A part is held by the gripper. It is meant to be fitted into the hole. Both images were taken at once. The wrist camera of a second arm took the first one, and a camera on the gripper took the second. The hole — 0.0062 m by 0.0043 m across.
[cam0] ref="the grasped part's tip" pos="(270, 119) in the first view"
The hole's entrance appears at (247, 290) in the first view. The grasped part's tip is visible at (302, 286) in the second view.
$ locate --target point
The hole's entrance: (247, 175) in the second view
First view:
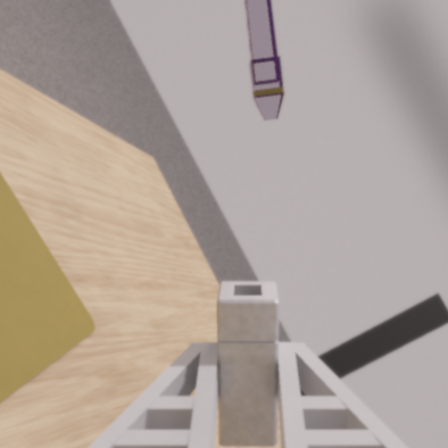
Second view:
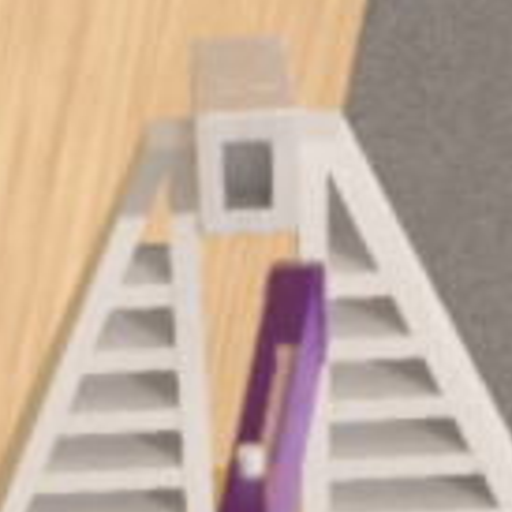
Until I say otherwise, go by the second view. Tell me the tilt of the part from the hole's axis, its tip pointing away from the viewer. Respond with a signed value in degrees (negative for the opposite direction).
+2
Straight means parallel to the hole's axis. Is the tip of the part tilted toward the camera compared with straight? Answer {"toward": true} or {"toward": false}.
{"toward": false}
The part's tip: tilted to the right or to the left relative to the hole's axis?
right
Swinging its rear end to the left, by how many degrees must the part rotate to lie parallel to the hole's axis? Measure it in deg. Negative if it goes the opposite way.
-7
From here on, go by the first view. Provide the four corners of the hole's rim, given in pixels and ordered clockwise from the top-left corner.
(234, 284), (261, 284), (262, 295), (233, 295)
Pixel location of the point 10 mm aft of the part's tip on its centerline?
(262, 47)
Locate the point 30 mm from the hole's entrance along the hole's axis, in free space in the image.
(247, 88)
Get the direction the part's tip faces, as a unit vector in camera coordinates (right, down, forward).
[0.13, 0.97, 0.23]
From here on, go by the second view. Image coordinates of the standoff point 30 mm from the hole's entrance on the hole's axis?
(260, 311)
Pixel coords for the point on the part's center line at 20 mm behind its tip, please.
(281, 394)
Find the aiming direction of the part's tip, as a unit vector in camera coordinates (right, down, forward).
[0.14, -0.45, 0.88]
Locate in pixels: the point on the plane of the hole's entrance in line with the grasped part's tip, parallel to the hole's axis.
(286, 173)
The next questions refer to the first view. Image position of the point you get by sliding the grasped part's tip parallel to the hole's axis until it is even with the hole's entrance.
(269, 290)
